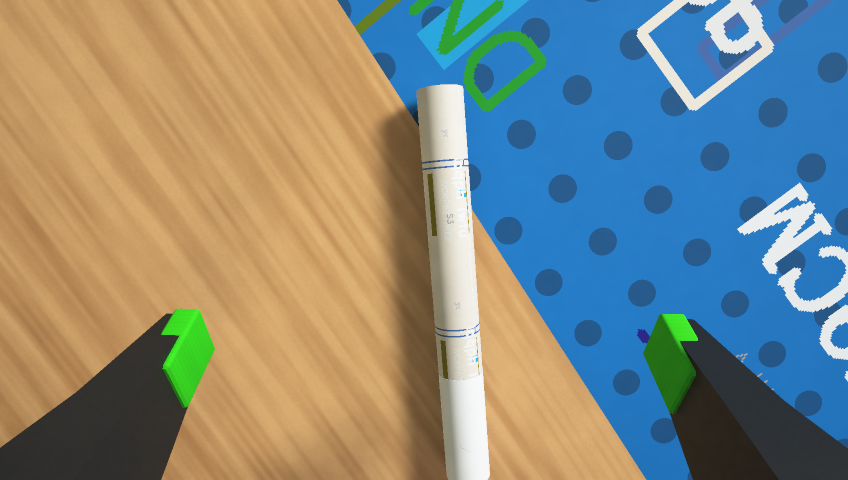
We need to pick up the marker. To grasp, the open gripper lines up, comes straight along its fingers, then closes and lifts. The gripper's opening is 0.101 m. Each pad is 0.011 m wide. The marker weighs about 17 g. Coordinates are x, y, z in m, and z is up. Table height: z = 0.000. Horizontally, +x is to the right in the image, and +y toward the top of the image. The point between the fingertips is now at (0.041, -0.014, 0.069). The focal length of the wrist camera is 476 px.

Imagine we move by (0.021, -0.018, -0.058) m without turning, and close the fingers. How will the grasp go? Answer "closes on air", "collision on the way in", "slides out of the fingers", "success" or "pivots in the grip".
success

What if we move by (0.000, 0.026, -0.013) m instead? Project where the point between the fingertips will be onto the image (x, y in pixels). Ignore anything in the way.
(428, 214)

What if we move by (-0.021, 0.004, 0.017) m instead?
(317, 338)
